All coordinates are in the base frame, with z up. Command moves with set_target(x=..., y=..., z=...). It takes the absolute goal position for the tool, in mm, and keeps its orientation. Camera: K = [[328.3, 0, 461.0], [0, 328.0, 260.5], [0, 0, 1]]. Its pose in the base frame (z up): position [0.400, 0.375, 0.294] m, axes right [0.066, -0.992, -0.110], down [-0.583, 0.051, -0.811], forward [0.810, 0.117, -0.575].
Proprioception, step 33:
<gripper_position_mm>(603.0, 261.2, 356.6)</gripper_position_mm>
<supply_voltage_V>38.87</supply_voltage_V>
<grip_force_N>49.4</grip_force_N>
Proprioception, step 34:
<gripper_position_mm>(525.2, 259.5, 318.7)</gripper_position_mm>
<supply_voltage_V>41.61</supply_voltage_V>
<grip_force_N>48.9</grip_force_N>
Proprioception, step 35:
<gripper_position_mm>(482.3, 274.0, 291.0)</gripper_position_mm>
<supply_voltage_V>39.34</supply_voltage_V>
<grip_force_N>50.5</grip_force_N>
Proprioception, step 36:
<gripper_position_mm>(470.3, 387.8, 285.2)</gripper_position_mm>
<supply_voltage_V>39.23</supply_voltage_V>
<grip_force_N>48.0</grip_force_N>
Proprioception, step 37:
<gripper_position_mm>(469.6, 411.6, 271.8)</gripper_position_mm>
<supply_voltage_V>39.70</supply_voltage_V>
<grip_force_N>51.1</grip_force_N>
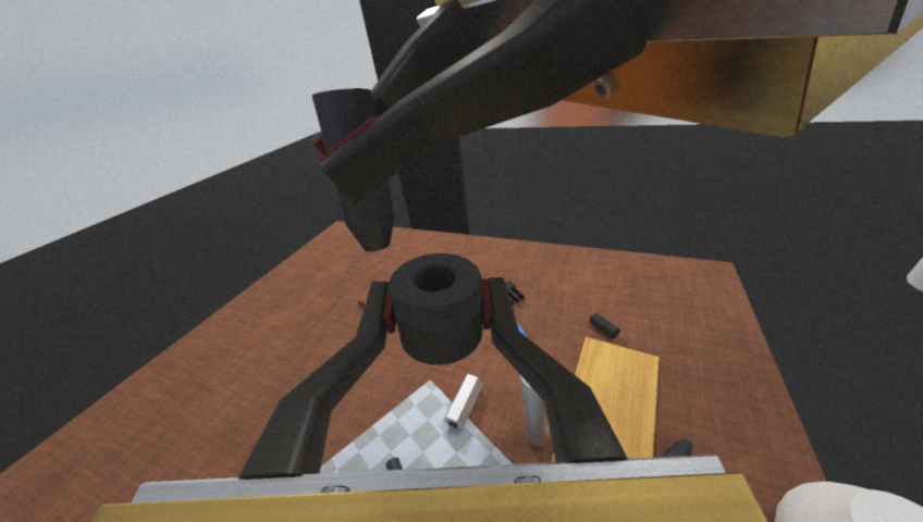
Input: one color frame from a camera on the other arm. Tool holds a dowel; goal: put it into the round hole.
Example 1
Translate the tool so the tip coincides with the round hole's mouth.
set_target(x=478.8, y=400.8, z=254.1)

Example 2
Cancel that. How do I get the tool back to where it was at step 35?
set_target(x=482.3, y=274.0, z=291.0)

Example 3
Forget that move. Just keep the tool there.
set_target(x=469.6, y=411.6, z=271.8)
